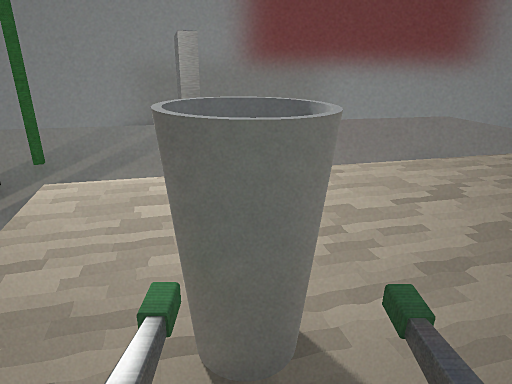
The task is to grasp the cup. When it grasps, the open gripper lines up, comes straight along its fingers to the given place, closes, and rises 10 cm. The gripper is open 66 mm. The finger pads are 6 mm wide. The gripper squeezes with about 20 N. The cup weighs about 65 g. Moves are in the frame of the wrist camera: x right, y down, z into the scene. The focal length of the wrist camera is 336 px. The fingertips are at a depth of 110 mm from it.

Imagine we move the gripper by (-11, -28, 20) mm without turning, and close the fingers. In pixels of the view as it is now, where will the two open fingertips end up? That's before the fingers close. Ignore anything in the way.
(163, 203) and (334, 205)

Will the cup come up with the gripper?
Yes

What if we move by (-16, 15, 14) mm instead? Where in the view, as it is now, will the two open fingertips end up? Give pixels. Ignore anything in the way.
(145, 320) and (324, 322)

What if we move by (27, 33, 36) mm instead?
(262, 344) and (414, 345)

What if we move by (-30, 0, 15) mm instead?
(108, 280) and (286, 282)

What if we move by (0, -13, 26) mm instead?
(195, 240) and (358, 242)

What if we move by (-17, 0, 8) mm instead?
(136, 287) and (324, 288)

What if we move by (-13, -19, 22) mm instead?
(160, 227) and (329, 228)

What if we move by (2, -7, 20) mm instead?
(196, 259) and (367, 261)
